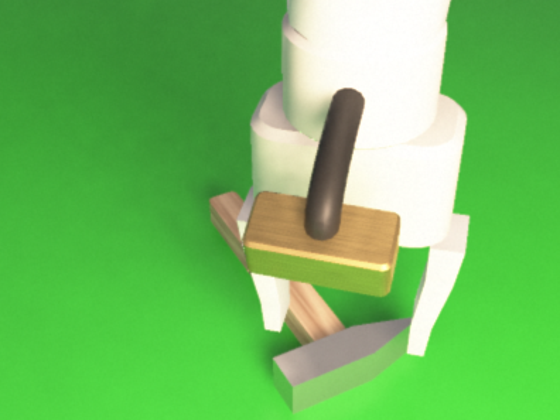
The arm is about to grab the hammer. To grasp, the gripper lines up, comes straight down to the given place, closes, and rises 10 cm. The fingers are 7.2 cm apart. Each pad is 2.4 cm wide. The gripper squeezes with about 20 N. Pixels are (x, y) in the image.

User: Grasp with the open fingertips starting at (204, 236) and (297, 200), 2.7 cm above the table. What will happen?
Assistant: The fingers miss it, and close on air.
